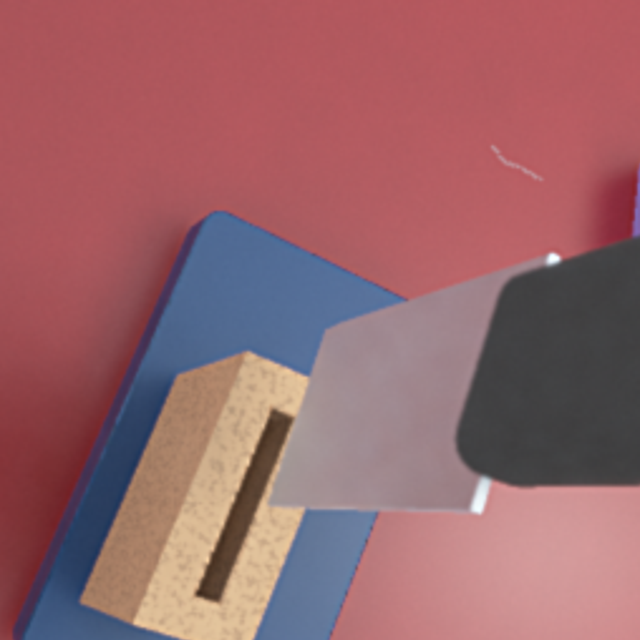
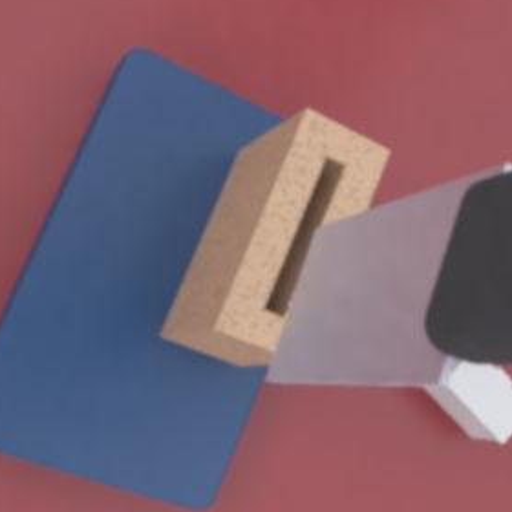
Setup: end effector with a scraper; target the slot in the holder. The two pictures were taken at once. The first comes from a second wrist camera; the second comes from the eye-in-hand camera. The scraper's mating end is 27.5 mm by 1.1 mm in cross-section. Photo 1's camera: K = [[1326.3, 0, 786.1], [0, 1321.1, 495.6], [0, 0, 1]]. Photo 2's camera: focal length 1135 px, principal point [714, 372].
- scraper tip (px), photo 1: [298, 417]
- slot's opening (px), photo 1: [246, 504]
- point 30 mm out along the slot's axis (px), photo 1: [306, 505]
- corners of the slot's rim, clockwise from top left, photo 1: [272, 407], [295, 417], [219, 604], [195, 596]
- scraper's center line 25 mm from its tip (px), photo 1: [354, 407]
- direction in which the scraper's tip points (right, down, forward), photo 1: [-0.59, 0.00, 0.81]
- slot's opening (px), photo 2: [306, 235]
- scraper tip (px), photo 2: [292, 304]
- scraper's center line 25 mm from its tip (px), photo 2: [339, 296]
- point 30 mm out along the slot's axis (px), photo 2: [363, 217]
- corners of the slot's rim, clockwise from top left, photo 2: [327, 156], [346, 165], [284, 317], [264, 309]
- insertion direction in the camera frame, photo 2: [-0.59, 0.00, 0.81]
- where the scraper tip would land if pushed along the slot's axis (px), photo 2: [277, 306]
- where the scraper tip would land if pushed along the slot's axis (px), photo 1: [281, 419]

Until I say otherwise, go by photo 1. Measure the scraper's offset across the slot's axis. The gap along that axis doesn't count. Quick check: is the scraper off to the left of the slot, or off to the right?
It's off to the right.

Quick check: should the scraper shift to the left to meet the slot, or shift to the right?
It should shift to the left.

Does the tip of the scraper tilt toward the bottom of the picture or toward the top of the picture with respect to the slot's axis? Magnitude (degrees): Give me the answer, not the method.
0°

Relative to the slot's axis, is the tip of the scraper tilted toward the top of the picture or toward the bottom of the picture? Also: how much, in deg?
0°

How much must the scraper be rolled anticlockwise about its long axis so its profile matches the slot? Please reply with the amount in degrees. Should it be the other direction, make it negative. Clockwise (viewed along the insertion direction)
-3

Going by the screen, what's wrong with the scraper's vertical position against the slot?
It's high
